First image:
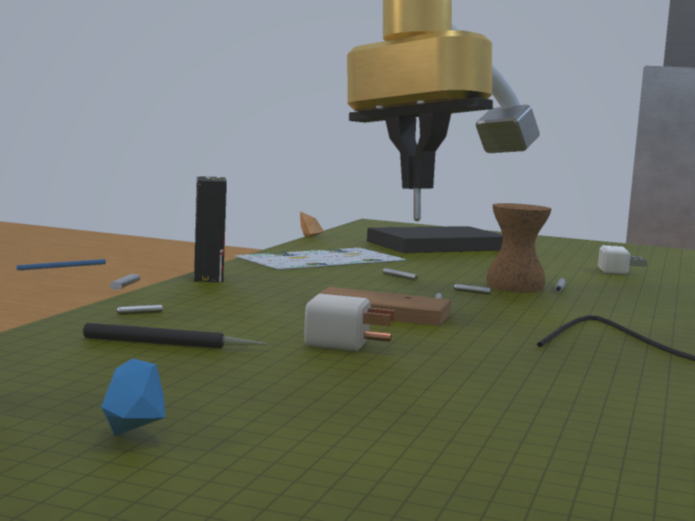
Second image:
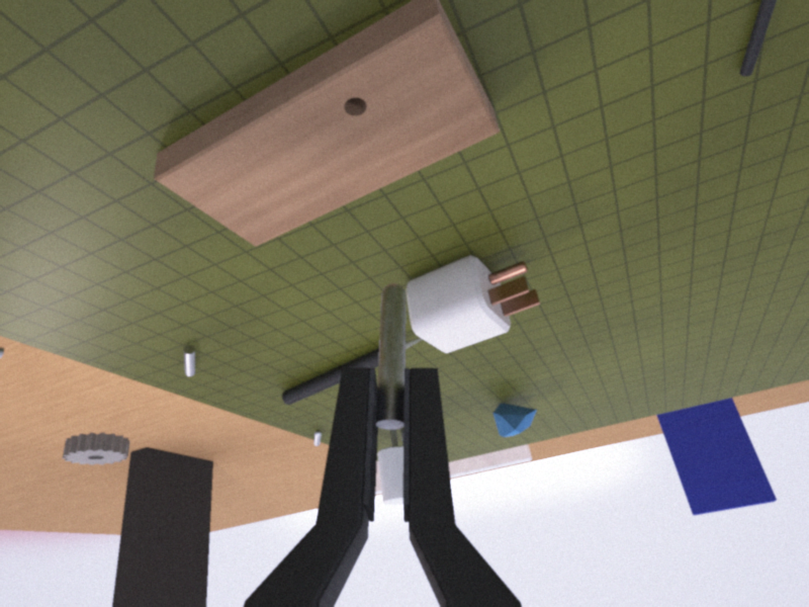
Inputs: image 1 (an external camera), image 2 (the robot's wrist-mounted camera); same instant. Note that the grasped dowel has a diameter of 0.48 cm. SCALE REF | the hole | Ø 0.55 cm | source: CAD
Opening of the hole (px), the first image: (407, 297)
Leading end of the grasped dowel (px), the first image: (417, 221)
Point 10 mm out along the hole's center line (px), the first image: (408, 282)
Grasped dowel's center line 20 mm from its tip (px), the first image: (417, 190)
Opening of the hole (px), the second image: (355, 106)
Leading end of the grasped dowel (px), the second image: (393, 285)
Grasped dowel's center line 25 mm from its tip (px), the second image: (390, 407)
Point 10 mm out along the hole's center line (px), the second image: (359, 136)
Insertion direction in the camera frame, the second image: [-0.13, -0.87, 0.48]
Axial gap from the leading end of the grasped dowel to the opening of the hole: 0.051 m
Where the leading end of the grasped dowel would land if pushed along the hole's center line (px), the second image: (369, 104)
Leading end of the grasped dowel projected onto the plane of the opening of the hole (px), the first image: (412, 298)
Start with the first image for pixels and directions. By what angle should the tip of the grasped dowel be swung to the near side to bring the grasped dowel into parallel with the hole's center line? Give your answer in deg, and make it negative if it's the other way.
-7
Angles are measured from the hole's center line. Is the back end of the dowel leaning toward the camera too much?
No
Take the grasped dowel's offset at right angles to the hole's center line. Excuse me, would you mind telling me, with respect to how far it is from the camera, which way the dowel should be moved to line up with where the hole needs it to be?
Farther from the camera
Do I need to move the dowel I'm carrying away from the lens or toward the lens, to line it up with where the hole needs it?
I need to move it away from the lens.
